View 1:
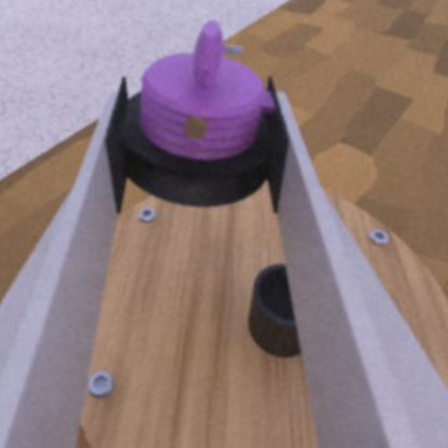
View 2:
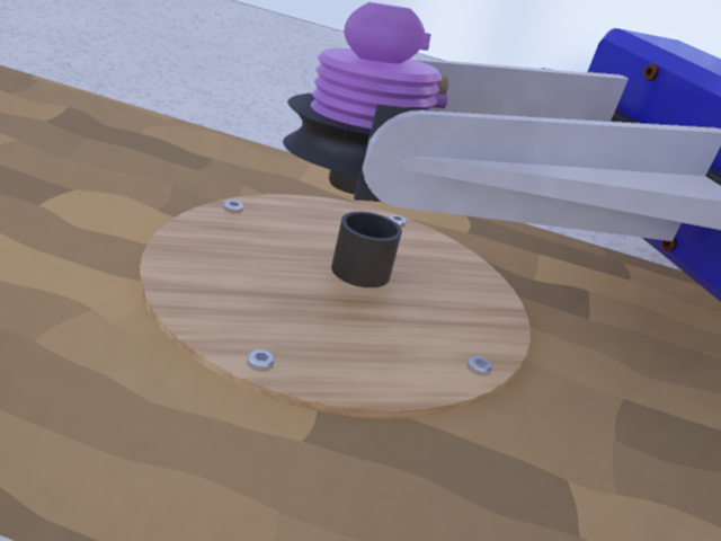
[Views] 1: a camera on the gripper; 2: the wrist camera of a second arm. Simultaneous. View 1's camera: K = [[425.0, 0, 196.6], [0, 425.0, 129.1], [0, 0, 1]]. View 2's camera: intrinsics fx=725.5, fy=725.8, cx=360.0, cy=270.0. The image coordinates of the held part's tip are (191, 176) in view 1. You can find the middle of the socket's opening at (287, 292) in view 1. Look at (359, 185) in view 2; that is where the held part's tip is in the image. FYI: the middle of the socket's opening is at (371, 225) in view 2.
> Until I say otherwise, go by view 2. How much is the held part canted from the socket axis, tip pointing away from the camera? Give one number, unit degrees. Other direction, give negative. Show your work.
Tip at (359, 185)
30 mm back along its center line: (380, 64)
If it were straight, that would be at (386, 68)
The difference has a component of 2.3 px away from the camera
At about 1.01 px/mm, that's 2.3 / 1.01 = 2.3 mm
Its tail end leans asin(2.3 / 30) = 4° that way, so its tip points toward the camera
Answer: -4
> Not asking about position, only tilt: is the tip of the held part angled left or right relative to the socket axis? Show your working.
Tip at (359, 185)
30 mm back along its center line: (380, 64)
If it were straight, that would be at (386, 68)
The difference has a component of 6.8 px left
At about 4.3 px/mm, that's 6.8 / 4.3 = 1.6 mm
Its tail end leans asin(1.6 / 30) = 3° that way, so its tip points right
Answer: Right
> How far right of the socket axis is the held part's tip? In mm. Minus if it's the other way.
-5.8
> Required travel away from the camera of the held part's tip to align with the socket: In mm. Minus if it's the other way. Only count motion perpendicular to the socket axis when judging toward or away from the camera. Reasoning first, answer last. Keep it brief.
View 2: tip at (359, 185), socket at (371, 225)
View 1: tip at (191, 176), socket at (287, 292)
Let g be the gap along the axis, d the offset away from view 2's camera, and s the offset to the right in view 2
s ≈ -5.8 mm
In view 2 it looks 8.9 mm out along the axis: 0.91 g + 0.42 d + 0.01 s = 8.9
In view 1 it looks -32.5 mm across the axis (right is positive): 1.0 d - 0.06 s = -32.5
Solving: g = 25.0 mm, d = -32.8 mm
Answer: 32.8
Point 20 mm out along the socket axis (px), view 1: (299, 245)
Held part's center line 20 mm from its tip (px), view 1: (199, 116)
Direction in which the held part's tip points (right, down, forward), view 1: [-0.11, 0.81, 0.57]
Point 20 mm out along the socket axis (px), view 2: (386, 165)
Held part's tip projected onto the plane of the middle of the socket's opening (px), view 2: (340, 271)
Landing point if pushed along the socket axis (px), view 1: (190, 236)
